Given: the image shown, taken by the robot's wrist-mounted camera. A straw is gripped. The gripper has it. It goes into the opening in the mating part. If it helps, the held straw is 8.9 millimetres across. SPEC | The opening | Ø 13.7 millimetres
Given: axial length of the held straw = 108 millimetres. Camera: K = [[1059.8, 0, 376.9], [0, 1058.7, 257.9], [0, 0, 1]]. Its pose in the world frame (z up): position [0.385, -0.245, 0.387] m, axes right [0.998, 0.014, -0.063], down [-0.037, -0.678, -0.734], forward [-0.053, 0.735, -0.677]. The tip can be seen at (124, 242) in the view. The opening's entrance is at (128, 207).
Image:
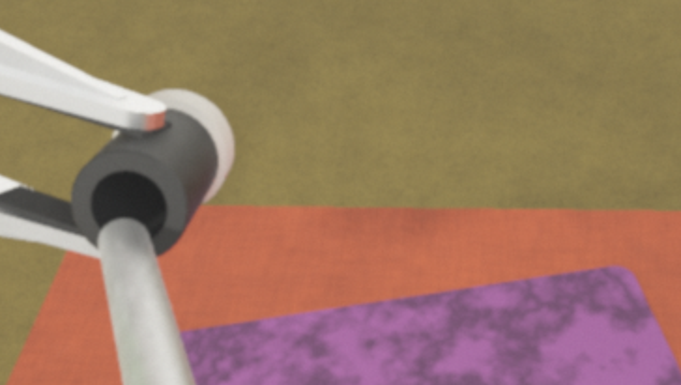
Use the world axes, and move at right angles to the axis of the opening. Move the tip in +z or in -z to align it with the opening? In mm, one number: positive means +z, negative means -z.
+5.2
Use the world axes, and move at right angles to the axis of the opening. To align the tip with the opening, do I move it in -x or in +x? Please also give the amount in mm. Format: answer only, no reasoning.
1.0 mm +x
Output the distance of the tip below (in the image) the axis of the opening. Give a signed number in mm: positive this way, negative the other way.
+5.7
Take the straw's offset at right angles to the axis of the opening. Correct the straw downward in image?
No
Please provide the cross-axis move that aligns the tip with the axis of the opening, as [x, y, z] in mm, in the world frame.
[1.0, 2.0, 5.2]
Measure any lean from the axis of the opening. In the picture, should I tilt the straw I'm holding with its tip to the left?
No
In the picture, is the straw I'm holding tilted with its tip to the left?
Yes
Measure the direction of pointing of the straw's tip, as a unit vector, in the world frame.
[-0.33, 0.89, -0.32]
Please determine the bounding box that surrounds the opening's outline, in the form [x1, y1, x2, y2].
[90, 170, 167, 243]
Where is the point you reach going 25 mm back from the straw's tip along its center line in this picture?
(137, 297)
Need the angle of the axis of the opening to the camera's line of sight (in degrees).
24
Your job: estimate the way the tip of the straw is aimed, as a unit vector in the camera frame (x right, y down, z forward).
[-0.30, -0.36, 0.89]
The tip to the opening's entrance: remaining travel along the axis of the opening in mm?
2.5 mm
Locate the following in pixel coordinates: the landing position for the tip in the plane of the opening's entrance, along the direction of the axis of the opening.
(127, 237)
